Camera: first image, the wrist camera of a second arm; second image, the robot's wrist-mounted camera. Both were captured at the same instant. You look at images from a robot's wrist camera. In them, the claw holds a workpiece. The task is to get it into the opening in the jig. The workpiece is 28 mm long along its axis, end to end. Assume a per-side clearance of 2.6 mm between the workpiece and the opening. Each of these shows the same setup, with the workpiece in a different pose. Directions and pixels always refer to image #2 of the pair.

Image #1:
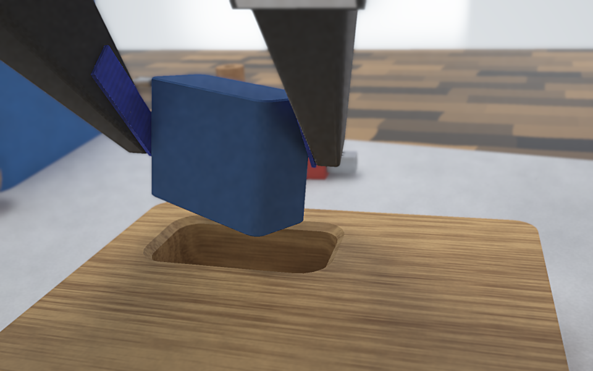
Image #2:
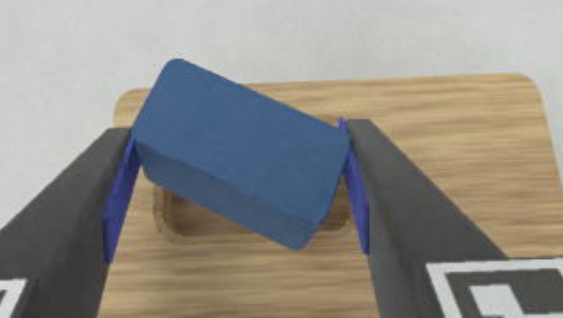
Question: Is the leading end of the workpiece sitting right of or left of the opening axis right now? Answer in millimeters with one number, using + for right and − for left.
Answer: -4
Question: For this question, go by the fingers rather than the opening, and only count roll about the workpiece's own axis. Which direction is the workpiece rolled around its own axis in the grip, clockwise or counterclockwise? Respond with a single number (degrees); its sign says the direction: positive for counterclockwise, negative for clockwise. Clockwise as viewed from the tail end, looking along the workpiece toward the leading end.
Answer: -25
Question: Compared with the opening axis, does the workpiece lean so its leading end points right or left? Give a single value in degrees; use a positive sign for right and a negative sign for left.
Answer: -6
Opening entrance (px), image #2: (256,177)
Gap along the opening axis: 8 mm

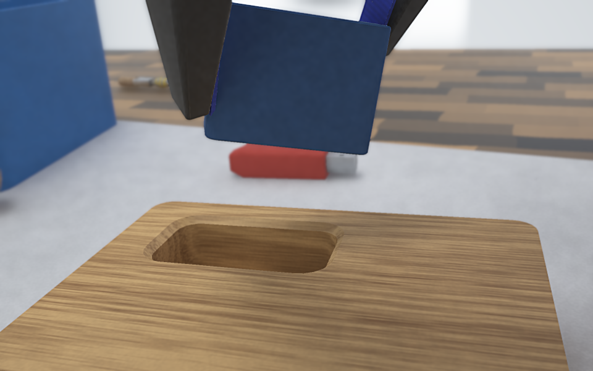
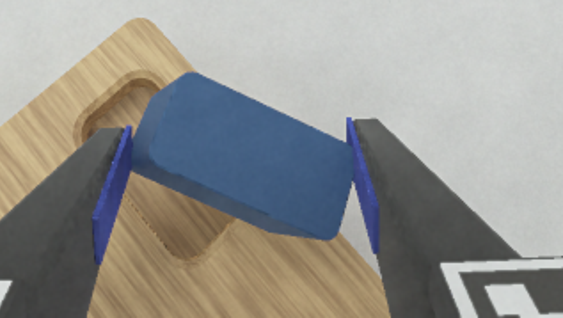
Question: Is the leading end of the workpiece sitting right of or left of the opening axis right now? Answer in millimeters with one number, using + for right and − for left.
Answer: +12
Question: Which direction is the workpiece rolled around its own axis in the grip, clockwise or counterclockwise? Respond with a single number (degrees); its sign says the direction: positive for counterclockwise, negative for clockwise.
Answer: -23
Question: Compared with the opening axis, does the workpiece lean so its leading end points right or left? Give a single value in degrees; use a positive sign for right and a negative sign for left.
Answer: -12
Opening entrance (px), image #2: (162,163)
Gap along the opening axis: 22 mm

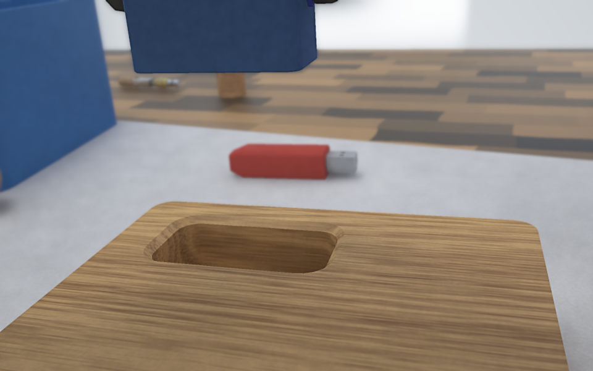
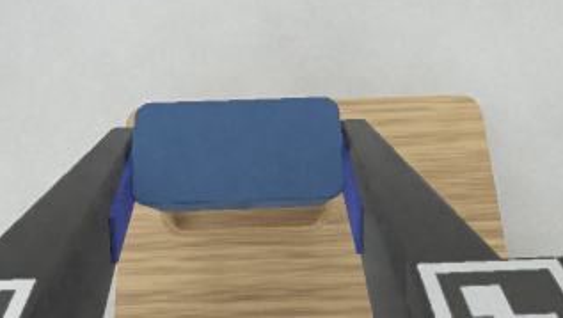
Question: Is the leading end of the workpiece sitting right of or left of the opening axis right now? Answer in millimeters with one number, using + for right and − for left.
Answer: 0
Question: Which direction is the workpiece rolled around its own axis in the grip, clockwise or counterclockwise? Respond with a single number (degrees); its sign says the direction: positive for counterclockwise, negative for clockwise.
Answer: 0
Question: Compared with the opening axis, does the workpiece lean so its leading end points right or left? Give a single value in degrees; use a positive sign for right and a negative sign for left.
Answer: 0
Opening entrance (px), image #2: (246,181)
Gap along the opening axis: 40 mm

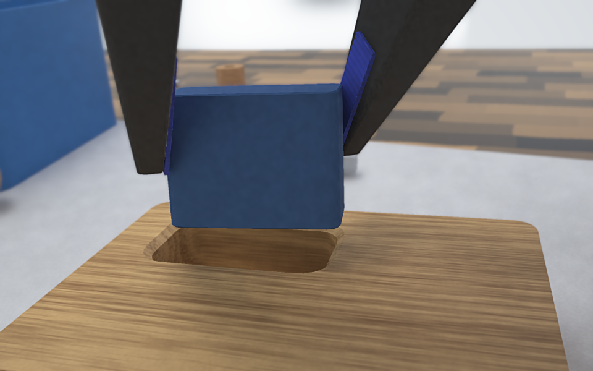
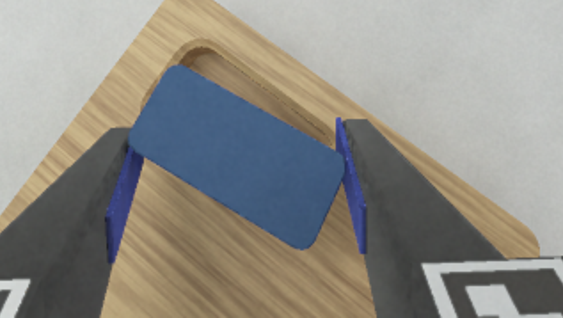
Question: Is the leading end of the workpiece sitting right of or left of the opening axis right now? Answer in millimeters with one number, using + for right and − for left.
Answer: +3
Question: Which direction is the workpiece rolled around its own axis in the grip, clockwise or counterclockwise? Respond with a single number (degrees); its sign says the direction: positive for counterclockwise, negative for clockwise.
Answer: -30
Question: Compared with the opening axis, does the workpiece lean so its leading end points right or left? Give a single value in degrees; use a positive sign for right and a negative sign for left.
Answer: -3
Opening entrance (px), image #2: (238,130)
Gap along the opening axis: 8 mm

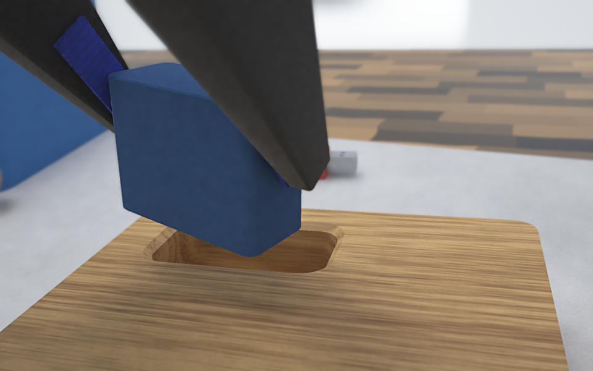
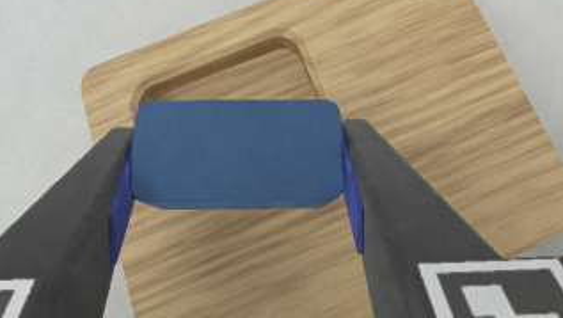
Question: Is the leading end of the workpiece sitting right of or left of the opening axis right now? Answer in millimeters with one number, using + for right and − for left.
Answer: +5
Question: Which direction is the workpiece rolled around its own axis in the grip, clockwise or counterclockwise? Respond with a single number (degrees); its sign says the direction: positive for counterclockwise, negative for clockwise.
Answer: -2
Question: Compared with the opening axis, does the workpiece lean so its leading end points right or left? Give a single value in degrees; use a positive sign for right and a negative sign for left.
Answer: -4
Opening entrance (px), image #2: (227,102)
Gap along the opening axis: 13 mm

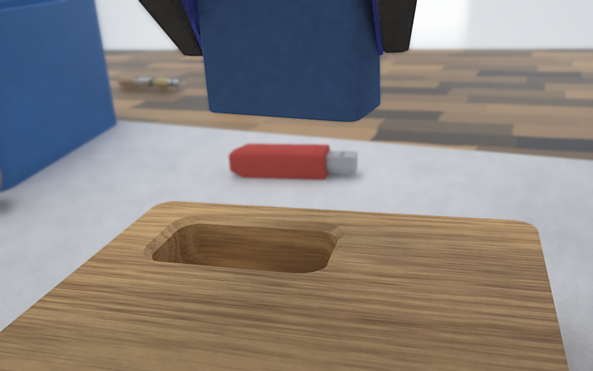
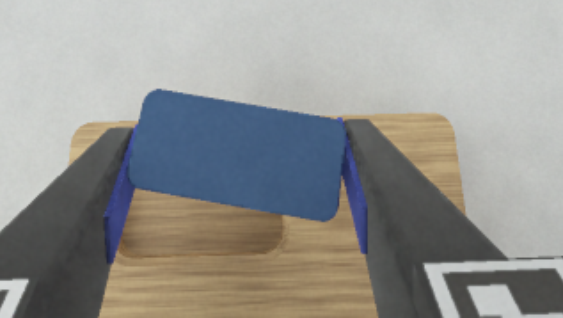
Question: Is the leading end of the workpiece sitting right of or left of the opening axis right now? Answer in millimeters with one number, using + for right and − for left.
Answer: +11
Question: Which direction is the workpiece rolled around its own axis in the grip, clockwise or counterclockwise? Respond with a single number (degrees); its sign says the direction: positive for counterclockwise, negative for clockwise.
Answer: -11
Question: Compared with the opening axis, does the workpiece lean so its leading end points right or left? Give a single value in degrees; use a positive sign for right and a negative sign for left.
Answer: 0
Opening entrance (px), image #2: (198,206)
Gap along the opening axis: 30 mm
